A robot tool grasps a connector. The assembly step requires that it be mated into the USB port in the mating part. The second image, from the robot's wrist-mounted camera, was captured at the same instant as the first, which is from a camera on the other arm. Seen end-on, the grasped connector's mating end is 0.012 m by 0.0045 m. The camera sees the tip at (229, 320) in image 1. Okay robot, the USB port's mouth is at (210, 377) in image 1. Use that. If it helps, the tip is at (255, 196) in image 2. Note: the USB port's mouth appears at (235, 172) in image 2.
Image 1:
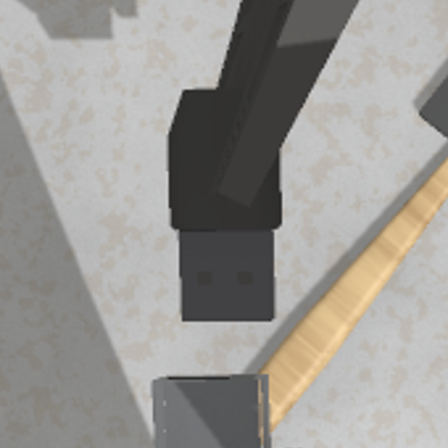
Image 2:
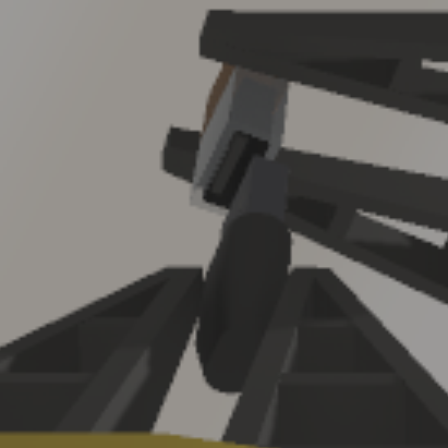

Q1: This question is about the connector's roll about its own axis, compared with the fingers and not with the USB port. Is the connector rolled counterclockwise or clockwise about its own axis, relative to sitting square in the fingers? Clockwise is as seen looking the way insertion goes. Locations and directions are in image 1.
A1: Clockwise

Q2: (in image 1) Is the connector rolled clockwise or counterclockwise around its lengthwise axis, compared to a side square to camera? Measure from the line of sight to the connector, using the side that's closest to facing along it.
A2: Clockwise

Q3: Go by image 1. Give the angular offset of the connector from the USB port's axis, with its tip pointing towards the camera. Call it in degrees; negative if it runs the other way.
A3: -0.4

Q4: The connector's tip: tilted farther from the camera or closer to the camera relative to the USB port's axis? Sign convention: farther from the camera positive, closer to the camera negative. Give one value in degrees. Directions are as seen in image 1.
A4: +0.4

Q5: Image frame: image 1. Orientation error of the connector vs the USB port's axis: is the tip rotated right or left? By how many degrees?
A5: 0.8° left

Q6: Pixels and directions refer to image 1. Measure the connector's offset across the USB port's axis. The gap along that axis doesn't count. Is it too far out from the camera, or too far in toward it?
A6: Too far in toward the camera, 3 mm.

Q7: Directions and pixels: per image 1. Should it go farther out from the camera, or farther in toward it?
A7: Farther out from the camera, 3 mm.

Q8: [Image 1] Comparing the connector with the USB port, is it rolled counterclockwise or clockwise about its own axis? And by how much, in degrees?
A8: 1.6° counterclockwise
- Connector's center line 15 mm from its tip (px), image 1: (225, 206)
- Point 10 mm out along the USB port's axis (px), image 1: (207, 303)
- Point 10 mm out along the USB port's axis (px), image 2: (228, 221)
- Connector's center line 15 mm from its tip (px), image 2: (246, 274)
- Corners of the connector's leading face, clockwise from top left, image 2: (254, 153), (289, 165), (255, 237), (221, 225)
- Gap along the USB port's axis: 8 mm
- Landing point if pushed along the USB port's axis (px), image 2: (259, 158)
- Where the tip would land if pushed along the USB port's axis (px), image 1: (231, 378)
